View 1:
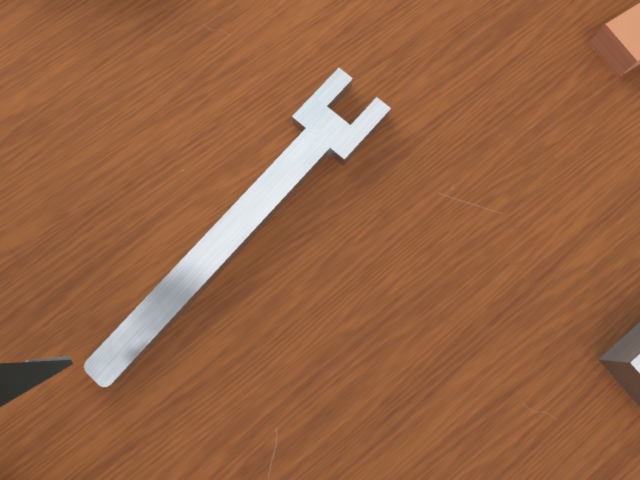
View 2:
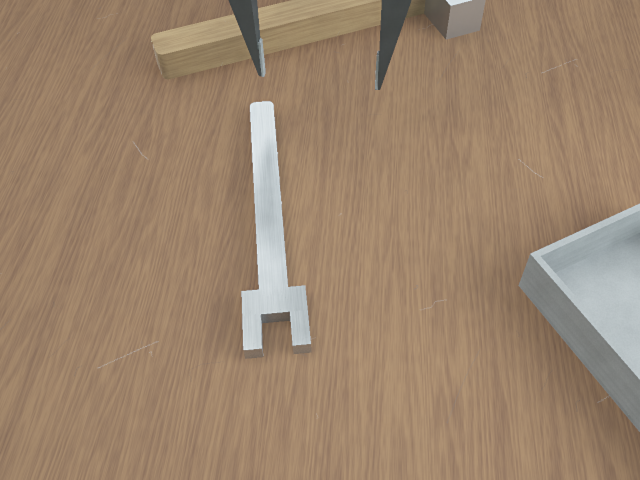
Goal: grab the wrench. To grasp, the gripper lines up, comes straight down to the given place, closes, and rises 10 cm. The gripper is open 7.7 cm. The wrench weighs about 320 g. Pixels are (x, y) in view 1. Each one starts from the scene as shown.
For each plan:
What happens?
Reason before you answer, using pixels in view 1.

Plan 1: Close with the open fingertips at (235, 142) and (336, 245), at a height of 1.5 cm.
Way in: clear.
Between the pads: nothing. They close 0.5 cm short of it.
Answer: The fingers miss it, and close on air.

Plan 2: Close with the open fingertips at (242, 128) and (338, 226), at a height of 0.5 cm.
Way in: clear.
The fingers overlap it by 0.5 cm from their tips.
Width at the pads: 1.7 cm
Once gripped, the pads press on it about 5° from head-on.
Weight: about 320 g
Center of mass: (251, 212), 2.9 cm horizontally from the middle of where it's gripped
The pads can hold that.
Answer: It's held firmly, and lifts cleanly.

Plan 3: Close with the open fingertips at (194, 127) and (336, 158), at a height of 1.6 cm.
Way in: clear.
Between the pads: nothing. They close 0.5 cm short of it.
Answer: The fingers miss it, and close on air.

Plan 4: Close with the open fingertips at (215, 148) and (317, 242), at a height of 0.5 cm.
Way in: clear.
The fingers overlap it by 0.5 cm from their tips.
Width at the pads: 1.6 cm
Once gripped, the pads press on it head-on.
Weight: about 320 g
Center of mass: (251, 212), 1.2 cm horizontally from the middle of where it's gripped
The pads can hold that.
Answer: It's held firmly, and lifts cleanly.

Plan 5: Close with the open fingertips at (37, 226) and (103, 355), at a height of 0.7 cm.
Way in: a finger hits the wrench at (105, 353).
Answer: A finger hits the wrench on the way in.

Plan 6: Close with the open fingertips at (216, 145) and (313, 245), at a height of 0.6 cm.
Way in: clear.
The fingers overlap it by 0.4 cm from their tips.
Width at the pads: 1.7 cm
Once gripped, the pads press on it about 5° from head-on.
Weight: about 320 g
Center of mass: (251, 212), 1.1 cm horizontally from the middle of where it's gripped
The pads can hold that.
Answer: It's held firmly, and lifts cleanly.
